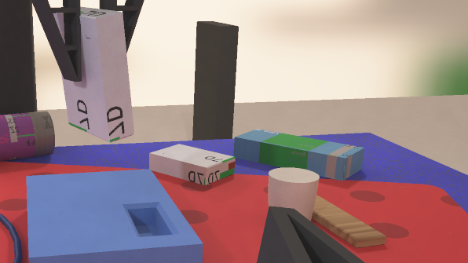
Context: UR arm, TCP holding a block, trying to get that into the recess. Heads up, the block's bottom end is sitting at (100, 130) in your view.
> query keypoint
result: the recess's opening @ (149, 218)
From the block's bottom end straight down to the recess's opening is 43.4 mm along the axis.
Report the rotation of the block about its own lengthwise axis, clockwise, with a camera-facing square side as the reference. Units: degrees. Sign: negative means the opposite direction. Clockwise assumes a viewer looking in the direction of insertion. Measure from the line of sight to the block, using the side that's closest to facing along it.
-31
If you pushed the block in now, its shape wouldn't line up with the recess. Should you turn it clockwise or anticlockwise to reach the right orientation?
Turn it clockwise.
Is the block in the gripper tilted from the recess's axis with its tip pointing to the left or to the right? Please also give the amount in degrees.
5 degrees right
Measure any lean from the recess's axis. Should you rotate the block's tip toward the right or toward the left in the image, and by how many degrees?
Toward the left, 5°
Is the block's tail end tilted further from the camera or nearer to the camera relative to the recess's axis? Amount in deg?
6 degrees nearer
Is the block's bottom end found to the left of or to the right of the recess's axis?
left
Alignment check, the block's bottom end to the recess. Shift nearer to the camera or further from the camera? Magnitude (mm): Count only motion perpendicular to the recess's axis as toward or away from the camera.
7 mm further
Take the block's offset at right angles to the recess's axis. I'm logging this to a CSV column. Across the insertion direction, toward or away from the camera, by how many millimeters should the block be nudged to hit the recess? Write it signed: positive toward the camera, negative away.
-7
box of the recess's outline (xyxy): [127, 203, 174, 235]
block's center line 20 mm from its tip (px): (94, 84)
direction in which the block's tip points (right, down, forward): [0.10, 0.90, 0.42]
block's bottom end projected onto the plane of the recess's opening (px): (102, 224)
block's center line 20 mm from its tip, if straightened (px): (99, 82)
